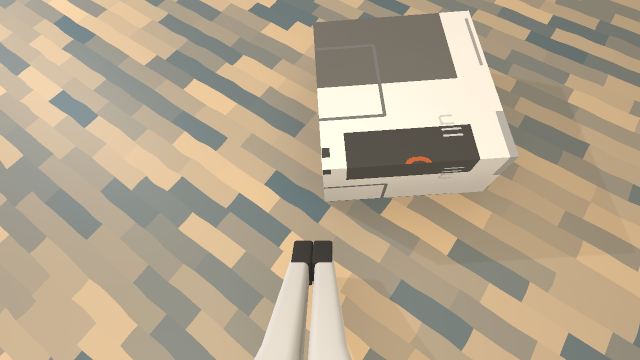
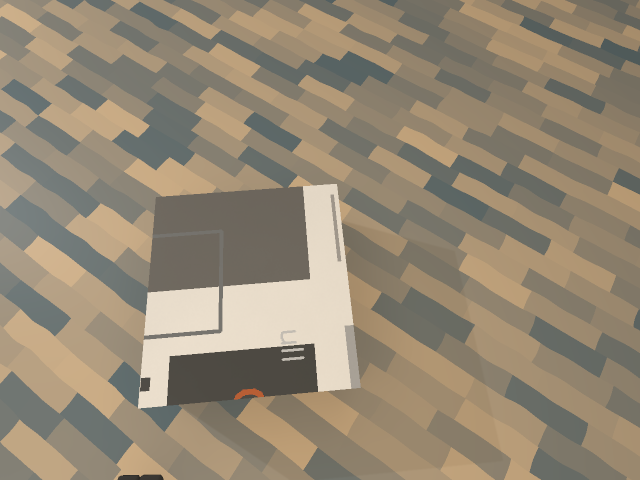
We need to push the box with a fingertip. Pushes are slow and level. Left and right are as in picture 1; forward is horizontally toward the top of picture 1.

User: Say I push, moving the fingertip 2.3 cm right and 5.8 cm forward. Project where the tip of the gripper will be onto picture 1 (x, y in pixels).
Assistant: (358, 143)

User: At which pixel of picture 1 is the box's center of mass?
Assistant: (396, 106)

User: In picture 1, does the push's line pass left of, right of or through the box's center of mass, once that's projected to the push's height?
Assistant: Left of it

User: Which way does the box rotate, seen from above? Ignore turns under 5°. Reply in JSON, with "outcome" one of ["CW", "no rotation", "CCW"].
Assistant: {"outcome": "CW"}

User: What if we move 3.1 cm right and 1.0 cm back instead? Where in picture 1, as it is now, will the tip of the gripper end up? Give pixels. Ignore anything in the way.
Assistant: (383, 274)

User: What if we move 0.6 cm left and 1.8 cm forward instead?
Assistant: (302, 214)

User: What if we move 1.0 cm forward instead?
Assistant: (313, 231)

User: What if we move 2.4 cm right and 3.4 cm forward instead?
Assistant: (362, 183)
